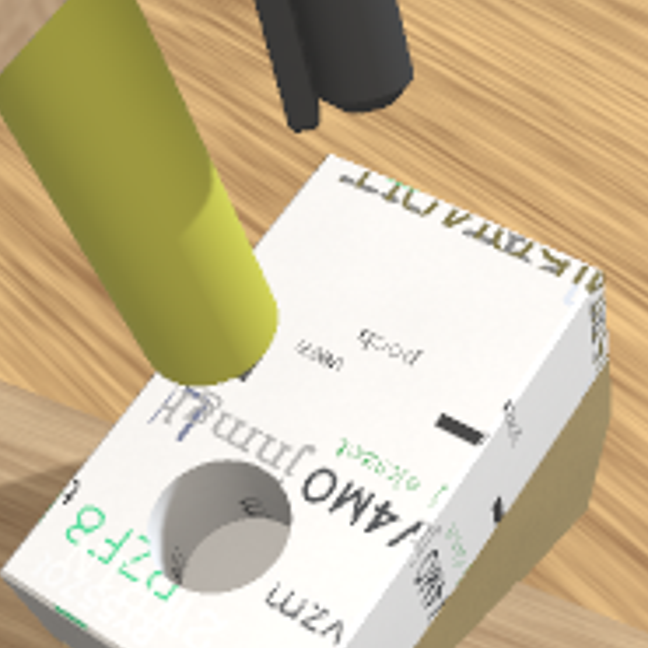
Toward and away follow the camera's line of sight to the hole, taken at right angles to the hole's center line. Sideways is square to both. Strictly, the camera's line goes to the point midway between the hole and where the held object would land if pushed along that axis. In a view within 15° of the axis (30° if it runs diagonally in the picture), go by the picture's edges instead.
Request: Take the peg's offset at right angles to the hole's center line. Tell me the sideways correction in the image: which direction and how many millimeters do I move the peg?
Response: Left, 7 mm
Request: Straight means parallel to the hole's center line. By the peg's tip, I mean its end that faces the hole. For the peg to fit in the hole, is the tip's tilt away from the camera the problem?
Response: No
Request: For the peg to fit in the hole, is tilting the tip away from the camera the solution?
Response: Yes
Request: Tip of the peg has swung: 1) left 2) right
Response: 2
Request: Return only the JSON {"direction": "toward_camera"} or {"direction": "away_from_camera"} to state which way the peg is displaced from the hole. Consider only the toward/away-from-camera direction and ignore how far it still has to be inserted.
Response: {"direction": "away_from_camera"}
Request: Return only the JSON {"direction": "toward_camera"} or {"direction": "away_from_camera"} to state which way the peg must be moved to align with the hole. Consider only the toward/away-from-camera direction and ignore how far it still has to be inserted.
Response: {"direction": "toward_camera"}
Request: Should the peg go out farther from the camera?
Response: No
